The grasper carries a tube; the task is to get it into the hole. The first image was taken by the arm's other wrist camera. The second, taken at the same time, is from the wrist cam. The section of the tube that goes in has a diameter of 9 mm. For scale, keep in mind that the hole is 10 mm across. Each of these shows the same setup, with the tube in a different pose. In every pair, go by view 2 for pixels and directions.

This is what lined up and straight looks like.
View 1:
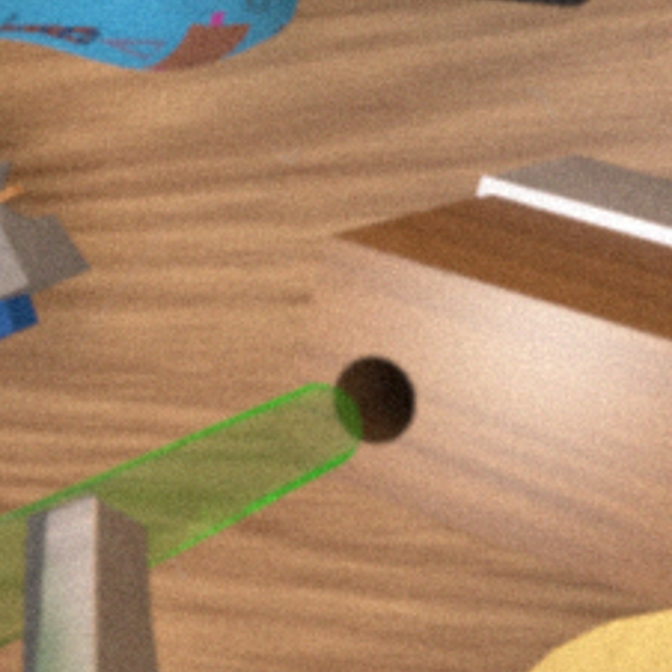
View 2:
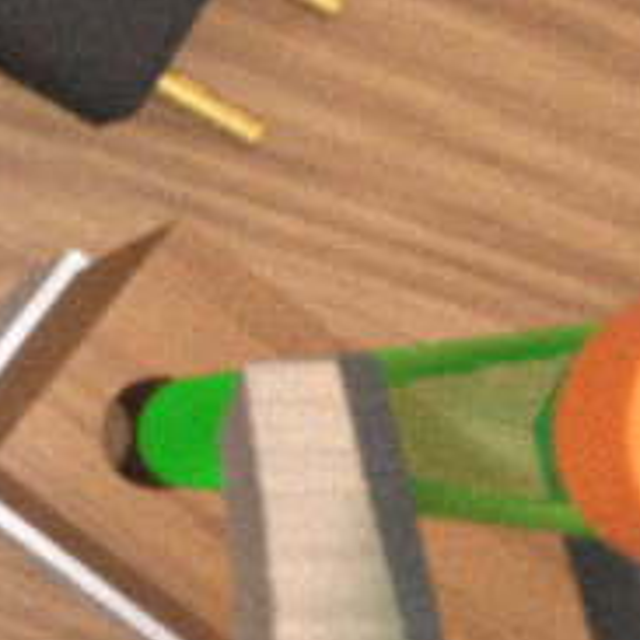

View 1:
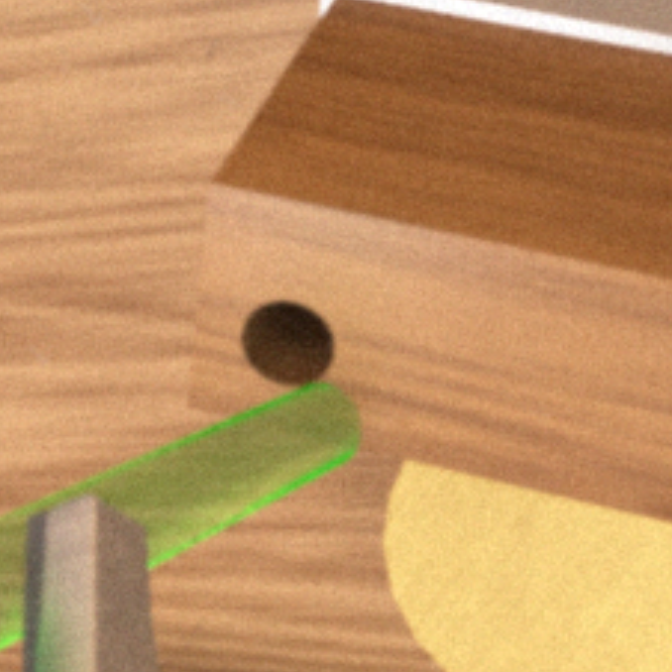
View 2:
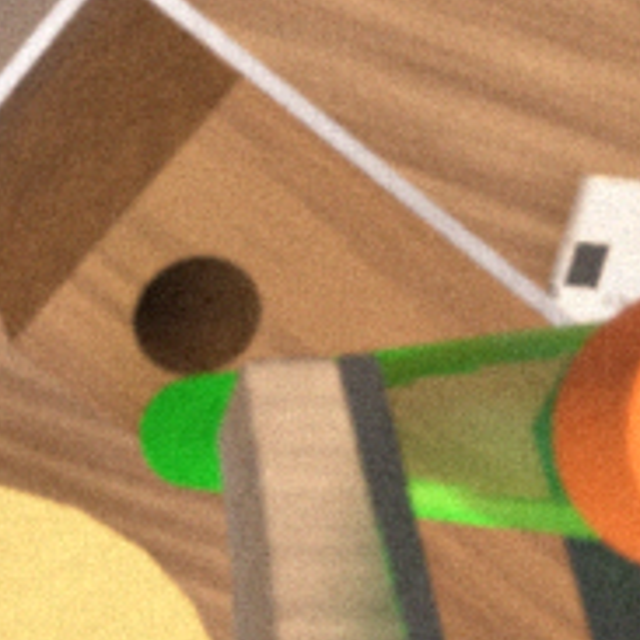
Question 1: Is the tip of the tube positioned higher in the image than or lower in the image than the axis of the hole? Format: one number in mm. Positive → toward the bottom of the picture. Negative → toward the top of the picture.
8.9

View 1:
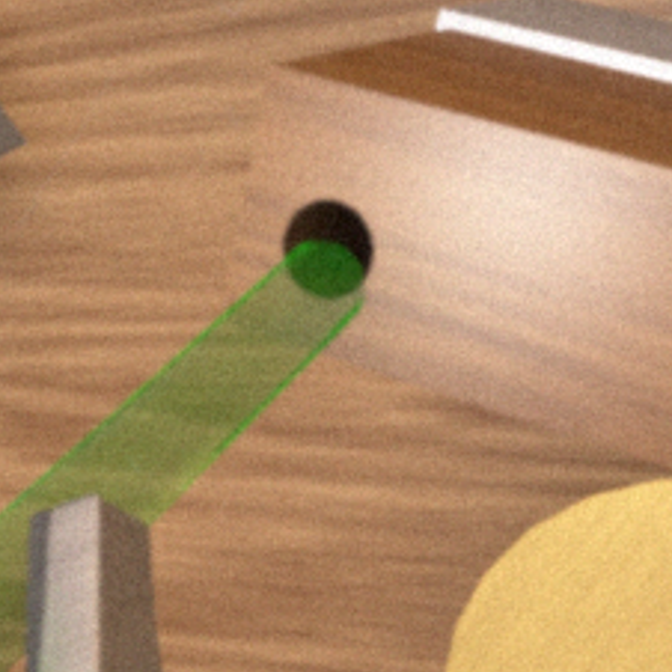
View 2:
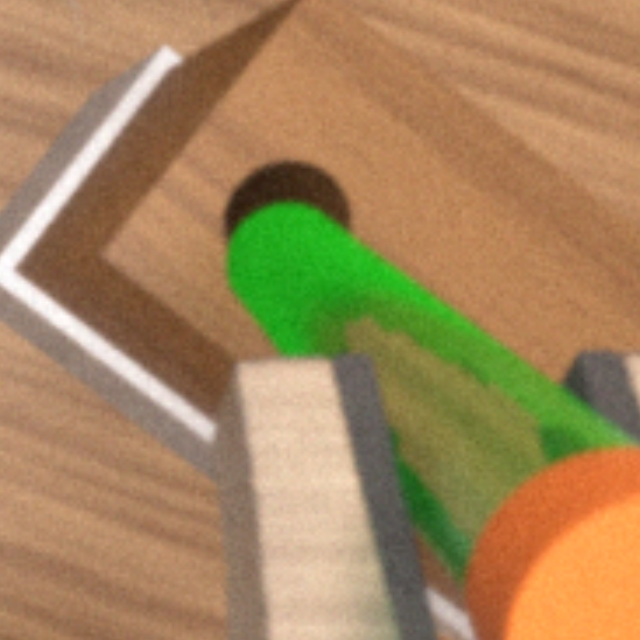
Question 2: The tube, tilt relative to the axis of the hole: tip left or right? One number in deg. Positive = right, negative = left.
6
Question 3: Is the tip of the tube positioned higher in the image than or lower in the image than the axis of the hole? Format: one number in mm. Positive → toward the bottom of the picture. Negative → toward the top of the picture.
2.8

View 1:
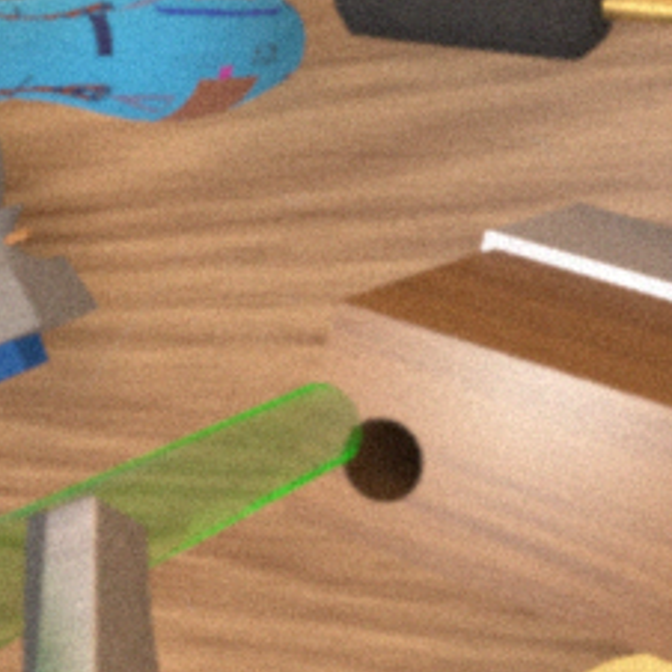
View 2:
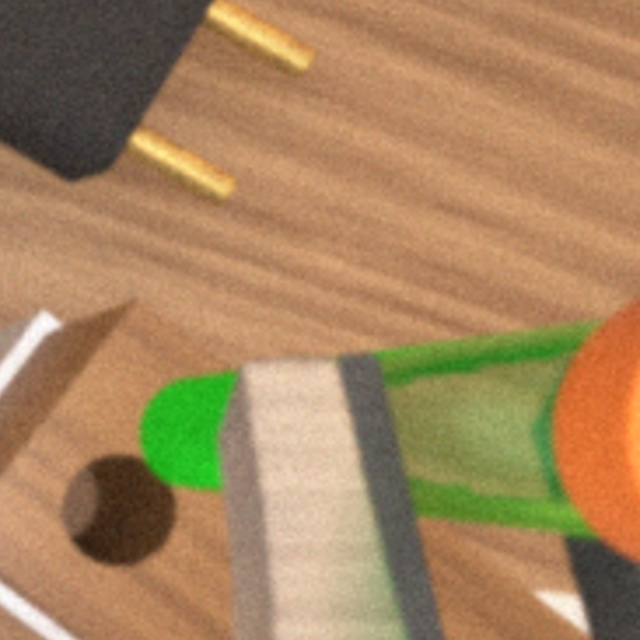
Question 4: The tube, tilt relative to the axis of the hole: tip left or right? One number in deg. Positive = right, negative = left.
0
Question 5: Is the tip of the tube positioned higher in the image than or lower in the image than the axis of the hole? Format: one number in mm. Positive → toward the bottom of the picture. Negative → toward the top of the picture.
-6.8

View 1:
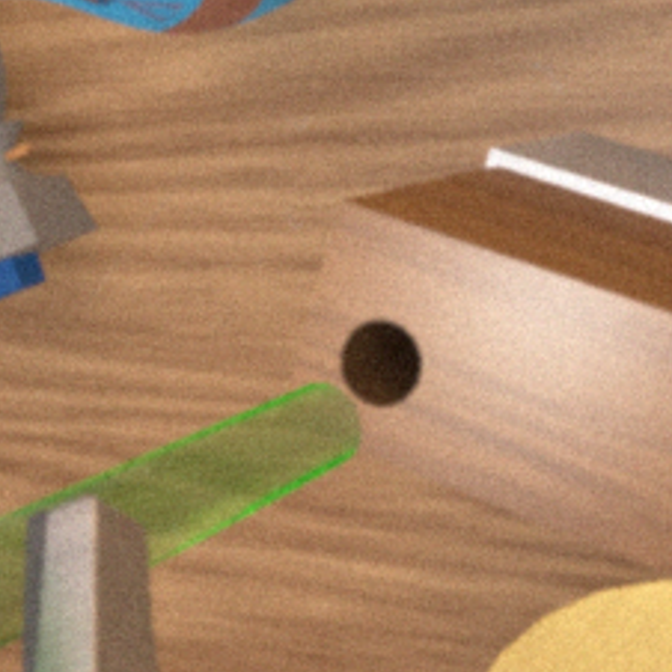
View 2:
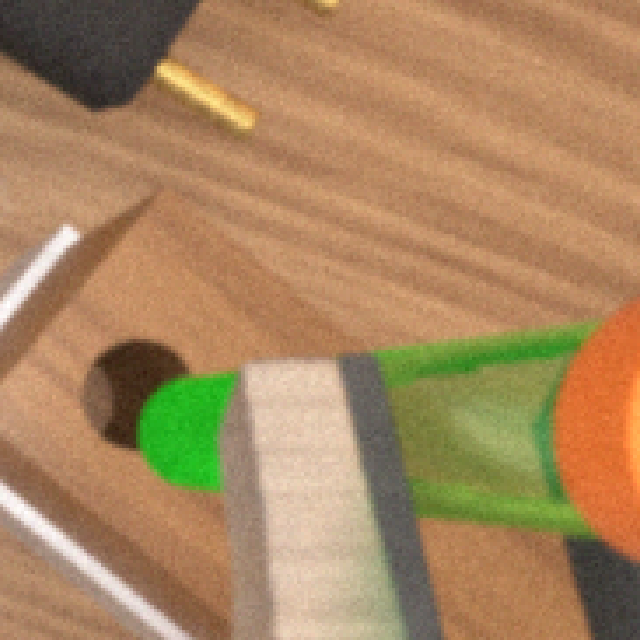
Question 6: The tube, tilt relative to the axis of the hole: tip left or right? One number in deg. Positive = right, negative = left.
0
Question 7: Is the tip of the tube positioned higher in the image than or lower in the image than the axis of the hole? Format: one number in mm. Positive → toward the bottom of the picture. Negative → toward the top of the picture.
3.4
